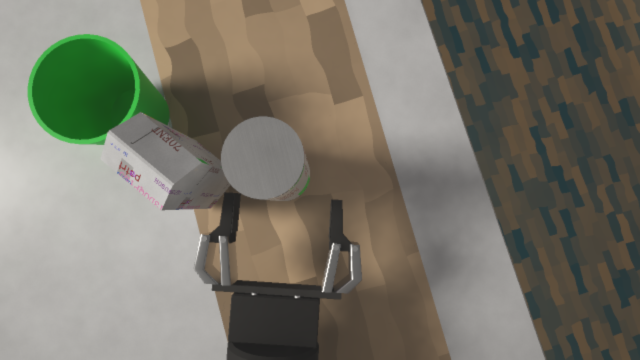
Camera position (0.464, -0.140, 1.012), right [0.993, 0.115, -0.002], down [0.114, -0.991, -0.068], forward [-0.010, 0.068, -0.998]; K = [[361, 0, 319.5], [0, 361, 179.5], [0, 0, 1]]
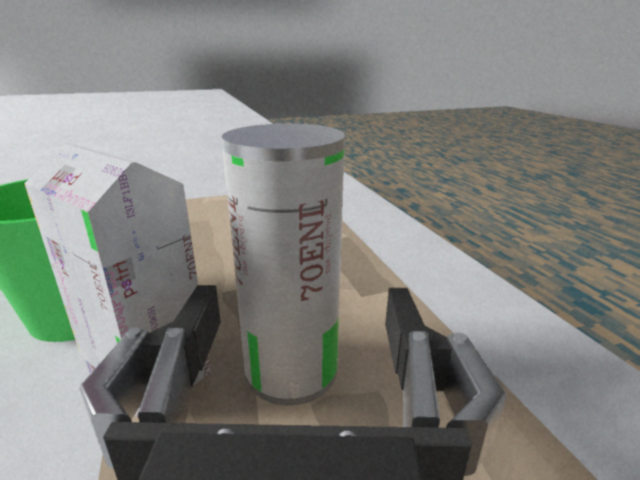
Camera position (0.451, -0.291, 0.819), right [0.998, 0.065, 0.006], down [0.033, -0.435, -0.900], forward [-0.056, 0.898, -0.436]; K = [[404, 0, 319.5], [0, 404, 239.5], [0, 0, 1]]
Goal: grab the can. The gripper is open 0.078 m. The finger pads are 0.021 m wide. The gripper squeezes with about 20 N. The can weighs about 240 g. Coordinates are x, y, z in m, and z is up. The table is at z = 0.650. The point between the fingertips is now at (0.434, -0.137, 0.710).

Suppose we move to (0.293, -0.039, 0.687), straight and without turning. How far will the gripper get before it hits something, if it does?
About 0.016 m
